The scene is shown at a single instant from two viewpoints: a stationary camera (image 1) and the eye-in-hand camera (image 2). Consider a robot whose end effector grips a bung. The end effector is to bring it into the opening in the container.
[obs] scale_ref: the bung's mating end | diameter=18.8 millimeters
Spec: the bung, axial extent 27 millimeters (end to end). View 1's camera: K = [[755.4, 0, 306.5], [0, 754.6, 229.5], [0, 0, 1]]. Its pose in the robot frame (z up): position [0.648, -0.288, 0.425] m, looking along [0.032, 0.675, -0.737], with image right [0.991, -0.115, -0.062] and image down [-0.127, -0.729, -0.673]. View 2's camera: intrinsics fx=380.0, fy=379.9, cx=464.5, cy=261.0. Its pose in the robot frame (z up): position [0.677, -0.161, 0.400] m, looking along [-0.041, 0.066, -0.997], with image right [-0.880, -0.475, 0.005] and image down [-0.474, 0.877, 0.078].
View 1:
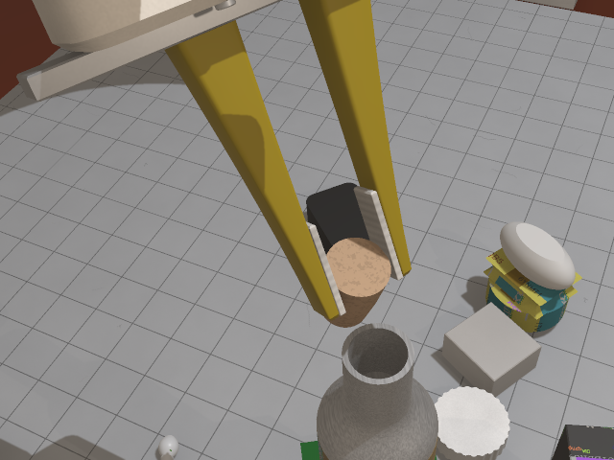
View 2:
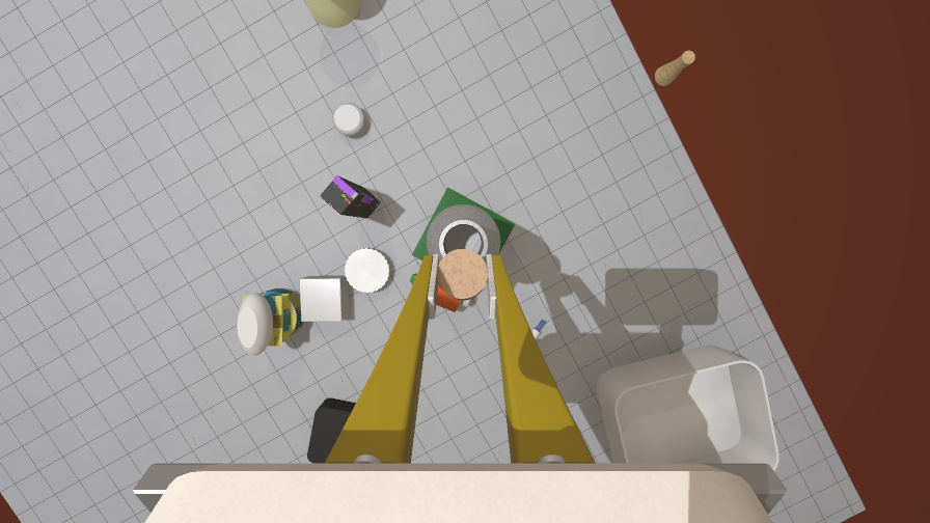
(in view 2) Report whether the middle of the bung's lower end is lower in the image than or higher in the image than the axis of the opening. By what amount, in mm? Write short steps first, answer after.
Leading end at [464, 282], opening at [463, 244]
Gap along the axis ≈ 7.2 mm
Pushed straight in, it lands at [464, 280]
Its miss has a component of 36.5 px down in the image
Scale that way ≈ 2.08 px/mm
Offset = 36.5 / 2.08 = 17.5 mm
So: Lower, 17.5 mm
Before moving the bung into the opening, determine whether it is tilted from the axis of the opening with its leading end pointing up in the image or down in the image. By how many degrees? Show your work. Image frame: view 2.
Leading end at [464, 282]
20 mm back along its center line: [462, 276]
If it were straight, that would be at [464, 289]
The difference has a component of 12.9 px up in the image
At about 2.42 px/mm, that's 12.9 / 2.42 = 5.3 mm
Its tail end leans asin(5.3 / 20) = 15° that way, so its leading end points down in the image
So: Down, 15 deg
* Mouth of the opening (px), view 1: [377, 352]
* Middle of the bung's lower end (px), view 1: [343, 304]
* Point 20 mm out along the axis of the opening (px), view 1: [378, 316]
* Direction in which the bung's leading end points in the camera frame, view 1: [-0.12, 0.51, 0.85]
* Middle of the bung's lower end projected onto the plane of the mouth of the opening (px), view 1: [344, 317]
